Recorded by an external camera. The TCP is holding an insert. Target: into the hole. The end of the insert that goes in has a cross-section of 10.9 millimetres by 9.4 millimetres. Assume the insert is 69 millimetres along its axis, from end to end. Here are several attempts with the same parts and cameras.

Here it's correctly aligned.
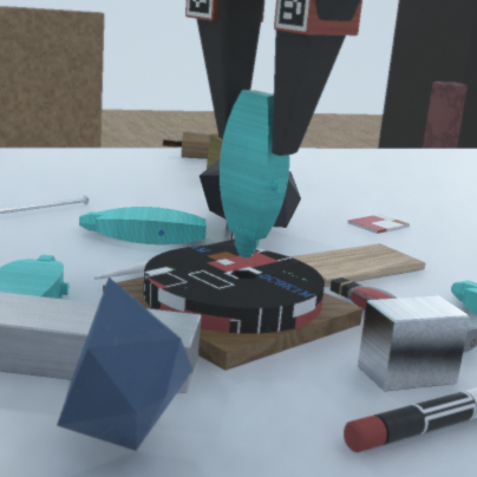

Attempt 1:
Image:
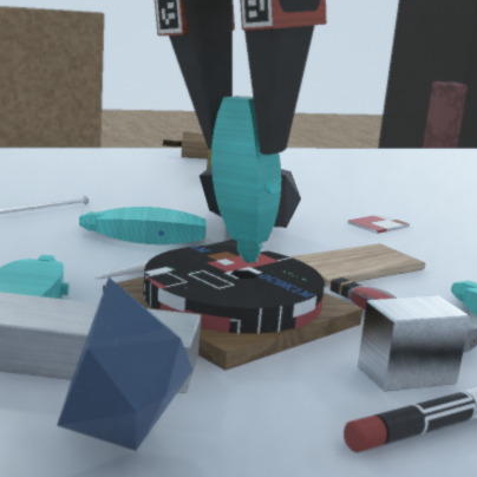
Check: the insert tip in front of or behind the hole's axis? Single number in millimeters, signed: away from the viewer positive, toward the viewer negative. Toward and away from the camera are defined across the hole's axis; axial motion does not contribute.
-1
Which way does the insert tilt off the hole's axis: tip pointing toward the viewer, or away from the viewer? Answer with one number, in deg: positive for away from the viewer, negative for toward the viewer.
-1
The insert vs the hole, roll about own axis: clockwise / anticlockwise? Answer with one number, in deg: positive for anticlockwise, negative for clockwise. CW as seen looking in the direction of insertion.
0
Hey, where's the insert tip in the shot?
(250, 261)
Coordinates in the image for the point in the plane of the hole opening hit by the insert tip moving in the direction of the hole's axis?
(249, 275)

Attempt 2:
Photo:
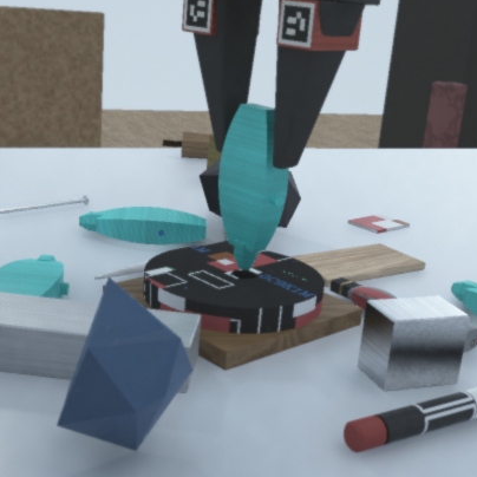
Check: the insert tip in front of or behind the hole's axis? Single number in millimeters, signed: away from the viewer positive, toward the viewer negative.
0
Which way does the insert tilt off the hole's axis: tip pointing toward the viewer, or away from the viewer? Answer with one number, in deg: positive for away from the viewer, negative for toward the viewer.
0
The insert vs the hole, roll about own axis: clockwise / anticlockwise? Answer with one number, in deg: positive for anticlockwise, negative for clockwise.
0
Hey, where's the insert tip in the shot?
(244, 268)
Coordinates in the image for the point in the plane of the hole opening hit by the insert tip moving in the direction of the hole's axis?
(244, 274)

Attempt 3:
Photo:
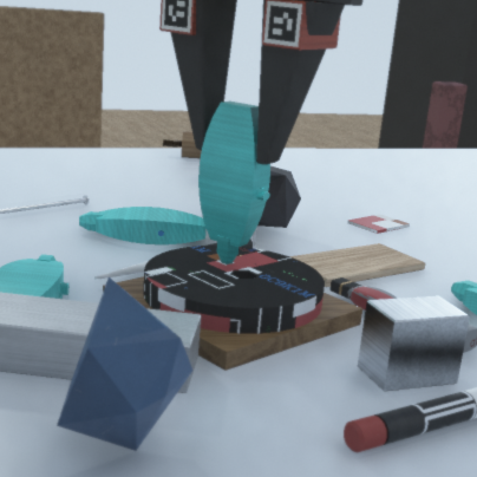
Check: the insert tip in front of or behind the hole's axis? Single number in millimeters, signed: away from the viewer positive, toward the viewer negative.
8
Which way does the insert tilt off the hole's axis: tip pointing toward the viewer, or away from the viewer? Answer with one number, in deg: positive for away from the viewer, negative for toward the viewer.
0
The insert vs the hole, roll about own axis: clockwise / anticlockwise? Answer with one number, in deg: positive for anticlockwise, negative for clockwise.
14
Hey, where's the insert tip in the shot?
(226, 262)
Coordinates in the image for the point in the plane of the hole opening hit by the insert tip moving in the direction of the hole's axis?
(226, 266)

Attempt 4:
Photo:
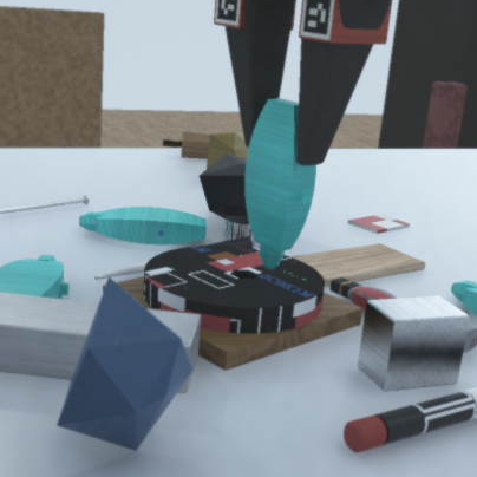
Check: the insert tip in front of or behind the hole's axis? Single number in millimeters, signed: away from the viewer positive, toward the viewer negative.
-6
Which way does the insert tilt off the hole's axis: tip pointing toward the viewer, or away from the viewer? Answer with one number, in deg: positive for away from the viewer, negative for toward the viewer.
0
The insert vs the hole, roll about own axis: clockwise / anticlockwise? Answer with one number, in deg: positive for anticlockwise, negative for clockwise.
-3
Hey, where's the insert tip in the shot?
(270, 267)
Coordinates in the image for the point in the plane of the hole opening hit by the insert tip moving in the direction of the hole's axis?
(269, 281)

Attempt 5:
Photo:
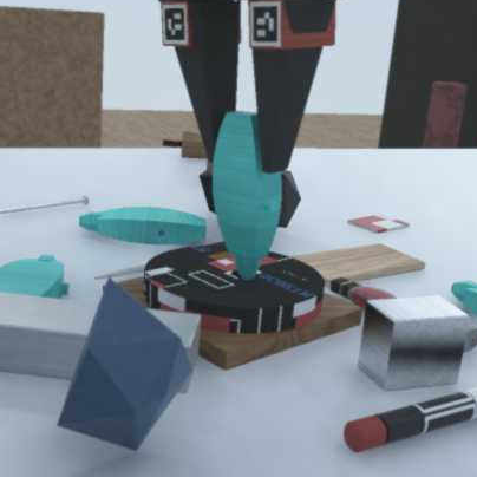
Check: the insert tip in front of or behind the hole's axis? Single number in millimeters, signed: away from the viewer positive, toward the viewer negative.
-7
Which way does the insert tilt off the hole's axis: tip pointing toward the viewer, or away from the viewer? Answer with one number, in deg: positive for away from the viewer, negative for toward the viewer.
-2
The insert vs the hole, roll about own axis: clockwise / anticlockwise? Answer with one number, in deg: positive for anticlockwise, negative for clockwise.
-2
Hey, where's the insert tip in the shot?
(248, 277)
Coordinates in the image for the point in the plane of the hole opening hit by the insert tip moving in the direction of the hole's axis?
(248, 280)

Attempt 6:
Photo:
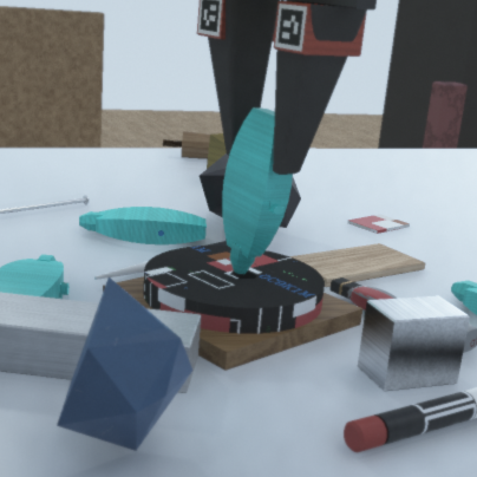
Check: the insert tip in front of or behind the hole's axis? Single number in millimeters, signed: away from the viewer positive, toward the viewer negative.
-2
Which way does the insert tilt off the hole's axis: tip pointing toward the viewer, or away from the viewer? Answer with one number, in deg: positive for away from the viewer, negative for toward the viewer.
0
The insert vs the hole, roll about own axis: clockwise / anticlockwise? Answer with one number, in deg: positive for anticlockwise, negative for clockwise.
-7
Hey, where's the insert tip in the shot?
(239, 271)
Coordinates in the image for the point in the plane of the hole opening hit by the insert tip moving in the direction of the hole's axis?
(239, 275)

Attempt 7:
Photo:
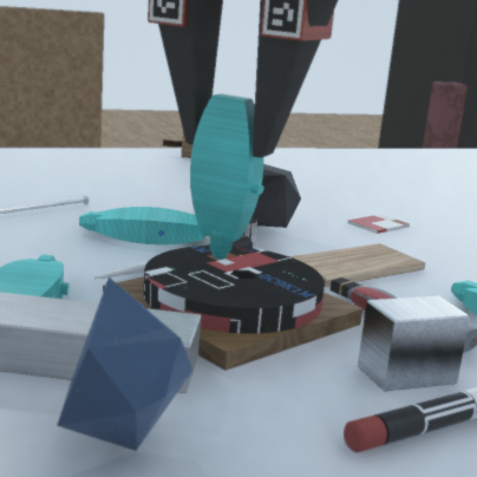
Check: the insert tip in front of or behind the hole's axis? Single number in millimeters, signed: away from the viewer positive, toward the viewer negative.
3
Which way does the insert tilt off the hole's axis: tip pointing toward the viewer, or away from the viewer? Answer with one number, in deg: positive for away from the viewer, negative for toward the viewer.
0
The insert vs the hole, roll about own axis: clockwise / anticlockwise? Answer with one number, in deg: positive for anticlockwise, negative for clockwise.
19
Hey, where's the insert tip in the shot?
(219, 257)
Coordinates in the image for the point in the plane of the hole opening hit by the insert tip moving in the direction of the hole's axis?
(218, 269)
